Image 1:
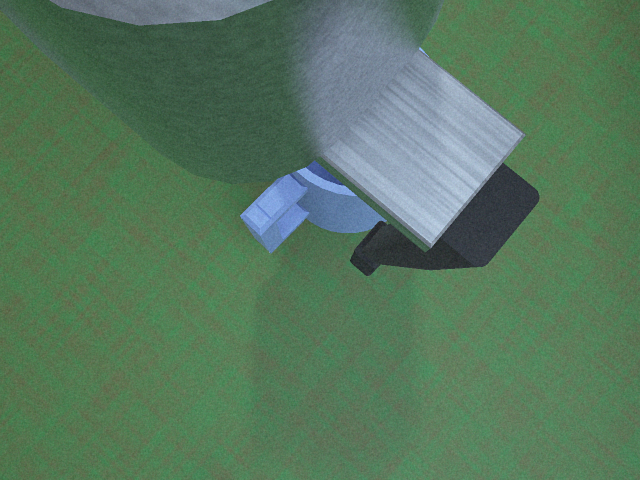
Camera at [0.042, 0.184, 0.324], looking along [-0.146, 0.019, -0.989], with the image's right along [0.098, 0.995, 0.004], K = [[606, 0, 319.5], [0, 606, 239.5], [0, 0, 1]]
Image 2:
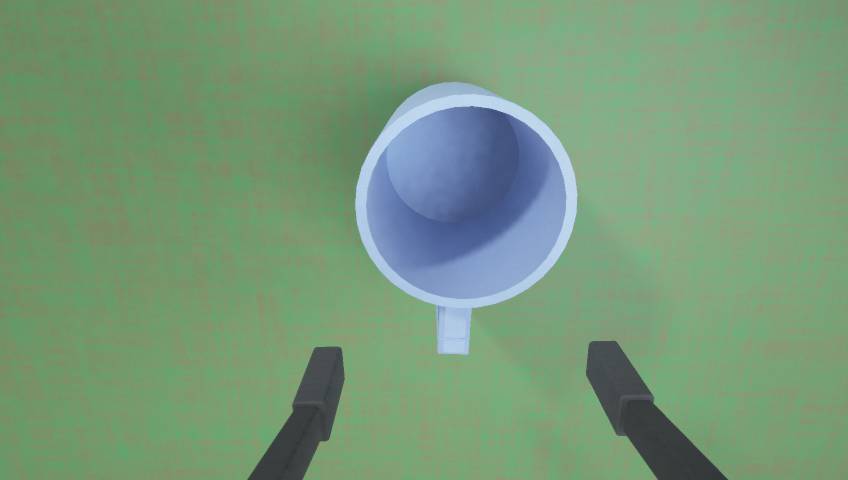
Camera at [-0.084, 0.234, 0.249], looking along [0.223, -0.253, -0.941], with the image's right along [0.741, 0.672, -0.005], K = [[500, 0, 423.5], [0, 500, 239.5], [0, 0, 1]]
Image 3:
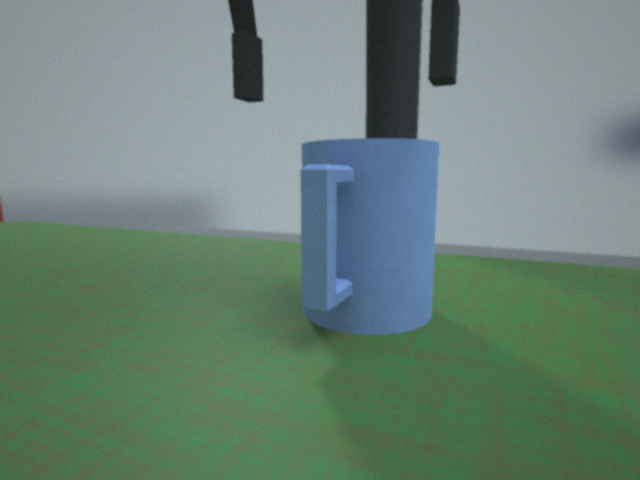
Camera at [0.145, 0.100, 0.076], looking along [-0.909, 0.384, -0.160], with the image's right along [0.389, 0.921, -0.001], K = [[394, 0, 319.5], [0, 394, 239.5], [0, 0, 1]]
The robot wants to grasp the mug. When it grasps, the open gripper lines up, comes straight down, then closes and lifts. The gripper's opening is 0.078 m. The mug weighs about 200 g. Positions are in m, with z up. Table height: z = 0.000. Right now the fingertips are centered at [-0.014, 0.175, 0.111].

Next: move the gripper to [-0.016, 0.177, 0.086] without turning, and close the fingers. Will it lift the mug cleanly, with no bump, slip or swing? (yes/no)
no
